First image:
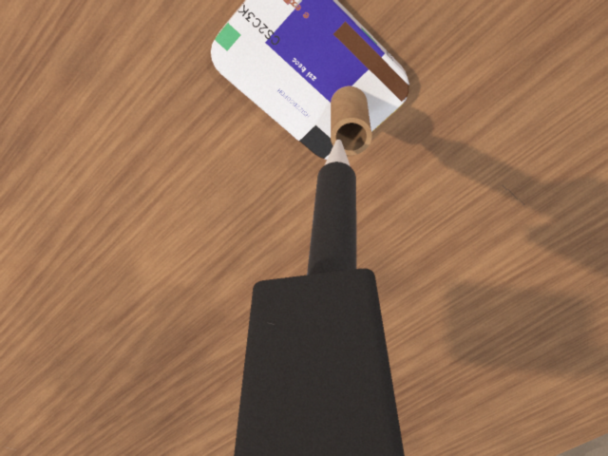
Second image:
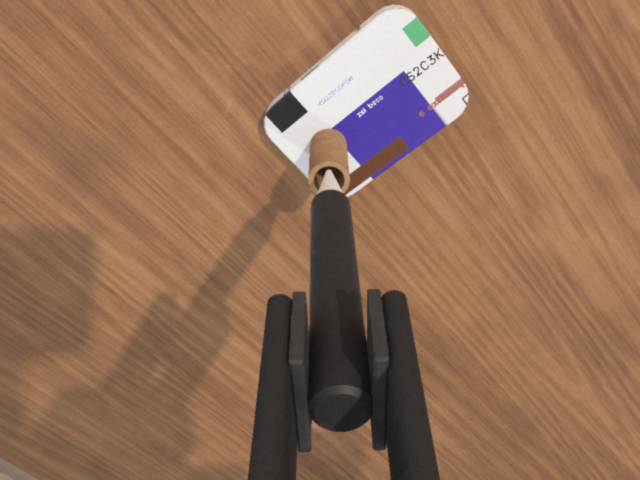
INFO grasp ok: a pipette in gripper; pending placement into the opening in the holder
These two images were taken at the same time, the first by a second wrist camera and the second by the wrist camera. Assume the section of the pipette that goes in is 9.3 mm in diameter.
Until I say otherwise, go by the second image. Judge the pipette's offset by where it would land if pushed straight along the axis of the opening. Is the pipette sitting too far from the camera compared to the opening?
No
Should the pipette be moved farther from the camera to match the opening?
Yes
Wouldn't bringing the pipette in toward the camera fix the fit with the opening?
No
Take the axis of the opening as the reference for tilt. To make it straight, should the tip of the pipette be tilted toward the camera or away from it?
The tip should be tilted 2° toward the camera.
